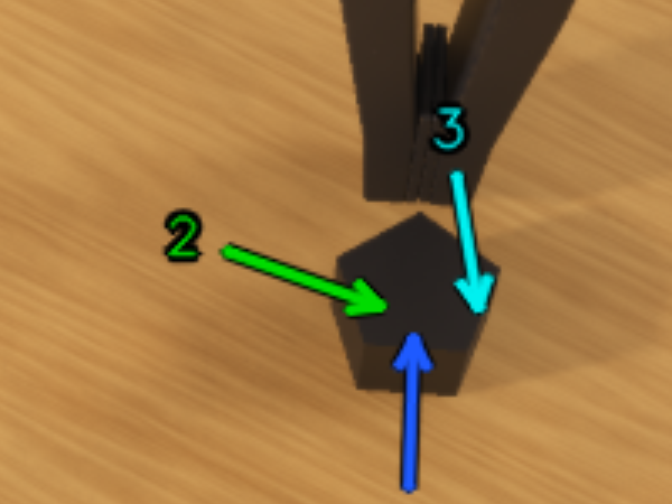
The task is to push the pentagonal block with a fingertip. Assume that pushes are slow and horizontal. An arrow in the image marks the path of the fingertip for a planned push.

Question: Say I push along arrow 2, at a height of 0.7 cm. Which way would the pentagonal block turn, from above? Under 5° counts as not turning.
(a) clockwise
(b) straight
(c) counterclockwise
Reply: b
